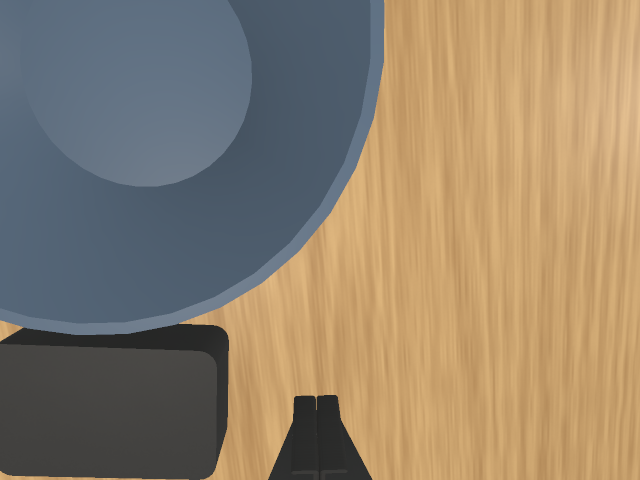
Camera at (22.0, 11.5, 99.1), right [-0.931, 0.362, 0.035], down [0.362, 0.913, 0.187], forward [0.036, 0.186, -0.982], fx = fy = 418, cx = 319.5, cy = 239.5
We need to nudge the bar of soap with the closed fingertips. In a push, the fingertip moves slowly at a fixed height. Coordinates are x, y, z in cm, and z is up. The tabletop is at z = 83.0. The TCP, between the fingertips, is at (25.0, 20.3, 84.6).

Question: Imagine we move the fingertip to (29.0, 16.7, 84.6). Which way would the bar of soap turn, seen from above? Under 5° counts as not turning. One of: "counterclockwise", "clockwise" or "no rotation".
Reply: counterclockwise

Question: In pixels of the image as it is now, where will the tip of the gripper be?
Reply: (182, 364)

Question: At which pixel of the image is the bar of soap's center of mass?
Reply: (118, 396)

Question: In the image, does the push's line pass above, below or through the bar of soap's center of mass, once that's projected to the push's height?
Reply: Above it

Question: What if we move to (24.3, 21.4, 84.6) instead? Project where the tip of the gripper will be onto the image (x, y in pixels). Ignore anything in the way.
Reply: (344, 424)
